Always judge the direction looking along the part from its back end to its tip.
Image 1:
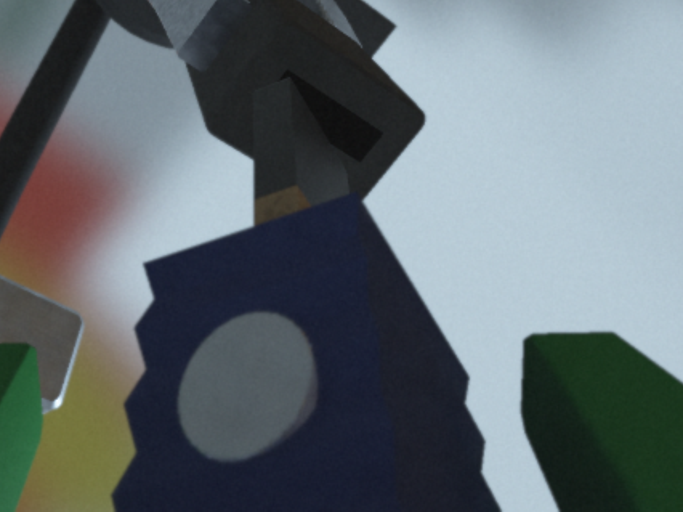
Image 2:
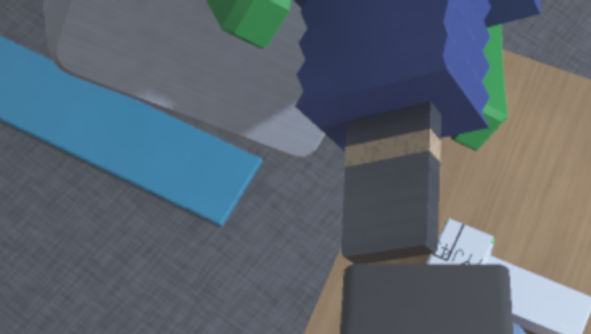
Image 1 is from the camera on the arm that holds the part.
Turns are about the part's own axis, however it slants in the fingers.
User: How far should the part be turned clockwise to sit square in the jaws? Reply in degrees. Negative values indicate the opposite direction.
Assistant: 24
